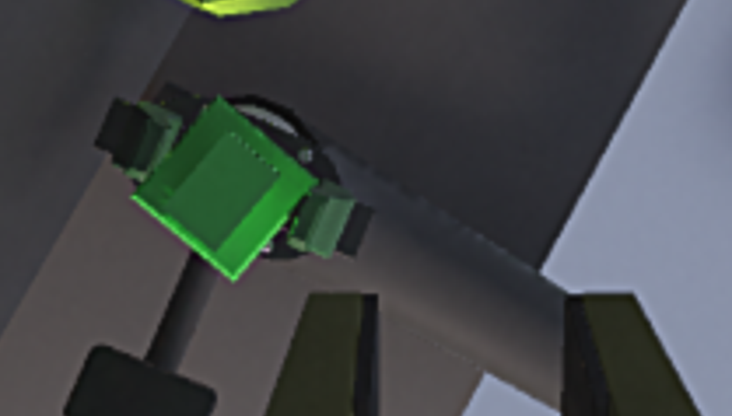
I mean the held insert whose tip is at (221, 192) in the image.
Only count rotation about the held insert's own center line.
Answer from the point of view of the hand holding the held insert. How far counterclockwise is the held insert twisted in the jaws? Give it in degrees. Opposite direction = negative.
+17
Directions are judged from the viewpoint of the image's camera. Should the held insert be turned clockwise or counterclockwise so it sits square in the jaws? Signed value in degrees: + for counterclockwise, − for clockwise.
+17
